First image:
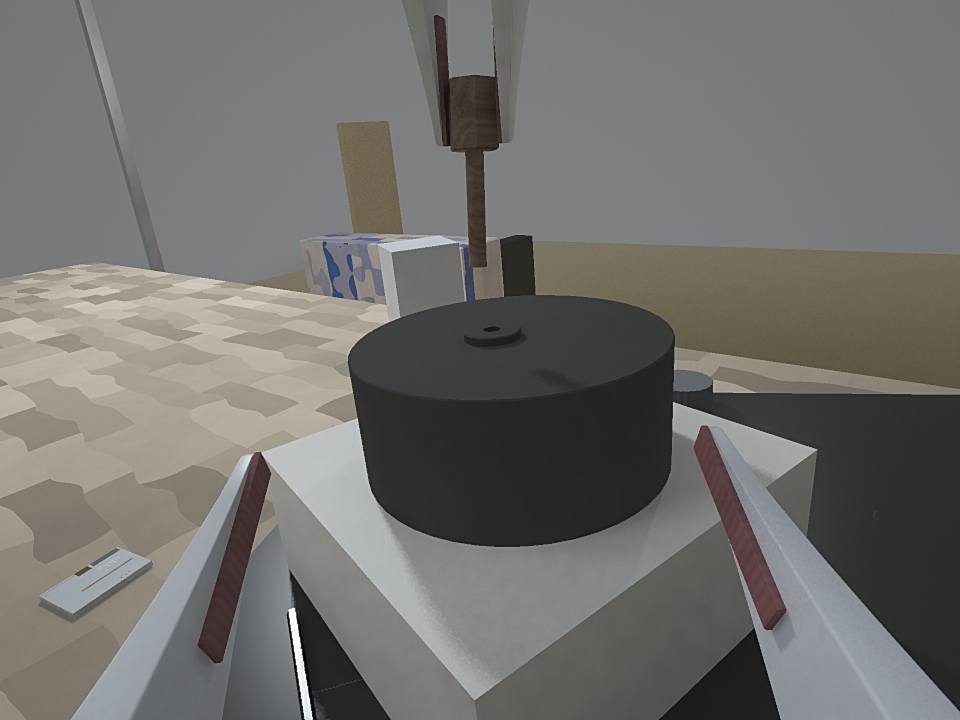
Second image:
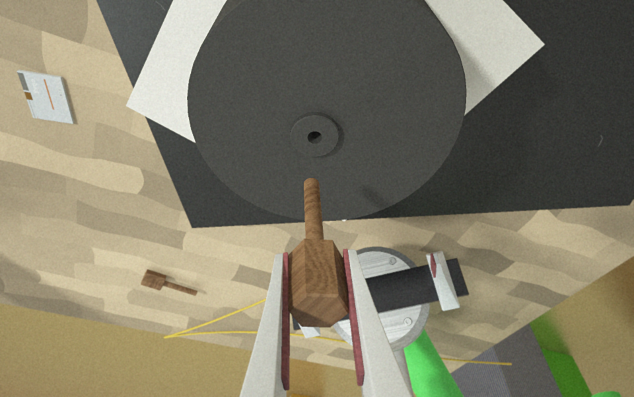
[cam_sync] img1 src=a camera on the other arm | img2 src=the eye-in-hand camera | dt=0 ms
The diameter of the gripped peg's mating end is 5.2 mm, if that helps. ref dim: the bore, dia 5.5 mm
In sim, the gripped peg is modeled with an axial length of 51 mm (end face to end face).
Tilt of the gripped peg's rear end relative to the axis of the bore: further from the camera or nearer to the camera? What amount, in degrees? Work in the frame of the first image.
further, 3°
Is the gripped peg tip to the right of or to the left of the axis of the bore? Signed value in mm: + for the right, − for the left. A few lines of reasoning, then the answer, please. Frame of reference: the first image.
Leading end at (478,266), bore at (492,329)
Gap along the axis ≈ 21.0 mm
Pushed straight in, it lands at (484,333)
Its miss has a component of 8.3 px to the left
Scale that way ≈ 3.2 px/mm
Offset = 8.3 / 3.2 = 2.6 mm
=> -2.6
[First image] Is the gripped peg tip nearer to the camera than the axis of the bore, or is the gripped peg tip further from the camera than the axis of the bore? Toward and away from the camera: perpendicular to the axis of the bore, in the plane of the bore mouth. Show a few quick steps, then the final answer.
The first image: leading end at (478,266), bore at (492,329)
The second image: leading end at (311,184), bore at (314,137)
Let g be the gap along the axis, d the offset away from the first image's camera, and s the offset to the right in the first image
s ≈ -2.6 mm
In the first image it looks 18.9 mm out along the axis: 0.96 g + 0.29 d = 18.9
In the second image it looks 15.6 mm out along the axis: 0.55 g - 0.8 d - 0.24 s = 15.6
Solving: g = 21.0 mm, d = -4.3 mm
=> nearer
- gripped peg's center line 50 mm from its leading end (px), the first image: (472,82)
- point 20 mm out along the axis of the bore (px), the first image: (486,266)
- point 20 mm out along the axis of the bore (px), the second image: (315,171)
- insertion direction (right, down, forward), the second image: [0.00, -0.67, 0.74]
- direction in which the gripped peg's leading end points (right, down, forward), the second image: [-0.04, -0.62, 0.79]
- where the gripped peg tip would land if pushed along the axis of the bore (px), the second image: (311,148)
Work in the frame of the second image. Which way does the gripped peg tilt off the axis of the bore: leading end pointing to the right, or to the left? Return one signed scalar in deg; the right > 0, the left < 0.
-2
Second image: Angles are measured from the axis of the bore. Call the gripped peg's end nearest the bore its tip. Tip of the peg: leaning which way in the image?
Left
